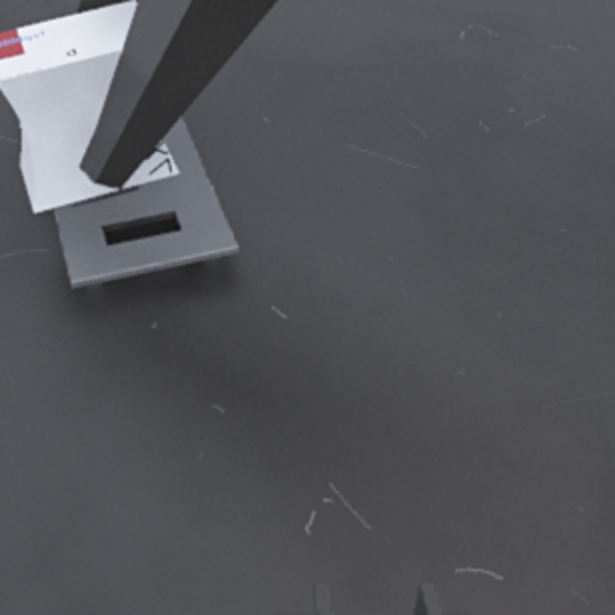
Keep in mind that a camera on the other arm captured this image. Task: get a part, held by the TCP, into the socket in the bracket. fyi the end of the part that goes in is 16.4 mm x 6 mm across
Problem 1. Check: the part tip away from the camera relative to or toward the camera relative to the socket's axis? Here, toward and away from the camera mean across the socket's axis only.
Away
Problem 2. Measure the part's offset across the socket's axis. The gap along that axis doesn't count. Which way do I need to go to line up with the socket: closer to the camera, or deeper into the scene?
Closer to the camera.
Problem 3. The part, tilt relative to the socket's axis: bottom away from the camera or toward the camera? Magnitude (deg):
2° toward
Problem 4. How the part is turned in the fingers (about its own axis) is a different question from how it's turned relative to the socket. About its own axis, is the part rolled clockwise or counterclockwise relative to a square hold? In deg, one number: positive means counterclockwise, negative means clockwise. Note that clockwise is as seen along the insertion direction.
-11
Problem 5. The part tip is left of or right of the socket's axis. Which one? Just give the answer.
Left
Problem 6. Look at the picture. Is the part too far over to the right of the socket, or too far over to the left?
left
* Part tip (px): x=103, y=192
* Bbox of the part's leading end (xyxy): [68, 176, 138, 207]
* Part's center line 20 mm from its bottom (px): x=86, y=118
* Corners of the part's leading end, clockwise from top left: x=68, y=194, x=132, y=176, x=138, y=190, x=73, y=207
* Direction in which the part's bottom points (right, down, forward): [0.12, 0.71, 0.69]
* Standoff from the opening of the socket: 6.3 mm
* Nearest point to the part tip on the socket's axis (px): x=138, y=206
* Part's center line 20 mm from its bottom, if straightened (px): x=91, y=119
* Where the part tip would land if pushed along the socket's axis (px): x=106, y=213
